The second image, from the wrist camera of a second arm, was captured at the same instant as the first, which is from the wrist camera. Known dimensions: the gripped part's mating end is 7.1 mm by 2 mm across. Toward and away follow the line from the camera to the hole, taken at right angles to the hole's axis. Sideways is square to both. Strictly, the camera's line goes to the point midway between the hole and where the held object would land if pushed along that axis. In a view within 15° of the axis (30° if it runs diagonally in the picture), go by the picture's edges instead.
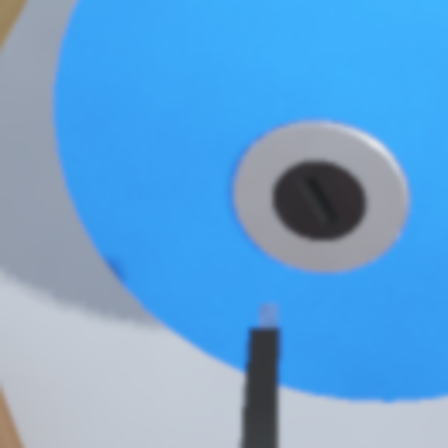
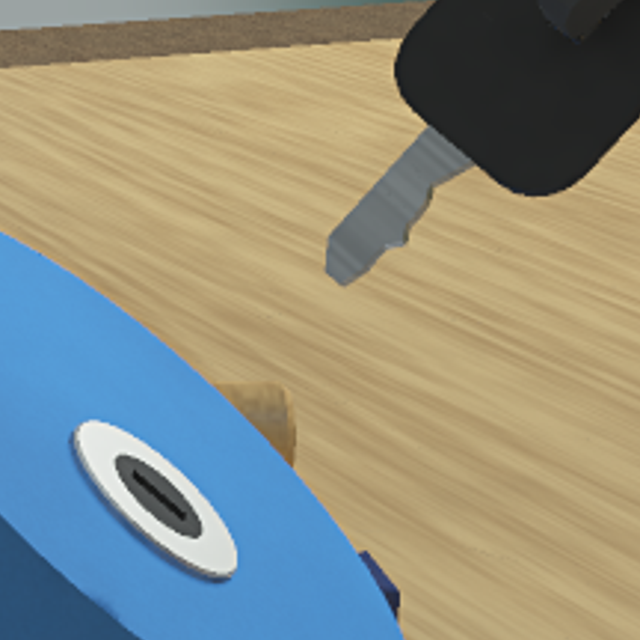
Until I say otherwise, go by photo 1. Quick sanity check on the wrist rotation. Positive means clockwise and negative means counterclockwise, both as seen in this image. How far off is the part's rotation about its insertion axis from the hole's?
29°
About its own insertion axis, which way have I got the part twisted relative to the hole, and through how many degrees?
Clockwise, through 29 degrees.
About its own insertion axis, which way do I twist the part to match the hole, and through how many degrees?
Counterclockwise, through 29 degrees.
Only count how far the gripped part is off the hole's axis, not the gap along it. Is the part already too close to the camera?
Yes
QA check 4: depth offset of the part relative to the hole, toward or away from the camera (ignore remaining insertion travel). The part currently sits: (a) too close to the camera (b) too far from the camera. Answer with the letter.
a
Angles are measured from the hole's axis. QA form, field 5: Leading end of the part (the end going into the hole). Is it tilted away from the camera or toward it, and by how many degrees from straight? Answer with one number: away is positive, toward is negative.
7°
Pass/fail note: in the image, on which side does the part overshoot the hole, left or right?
Left
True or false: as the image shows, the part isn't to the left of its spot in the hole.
False
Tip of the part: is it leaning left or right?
Left.
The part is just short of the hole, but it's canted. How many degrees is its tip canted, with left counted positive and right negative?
+8°
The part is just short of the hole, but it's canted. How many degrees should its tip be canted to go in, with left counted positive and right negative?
-8°
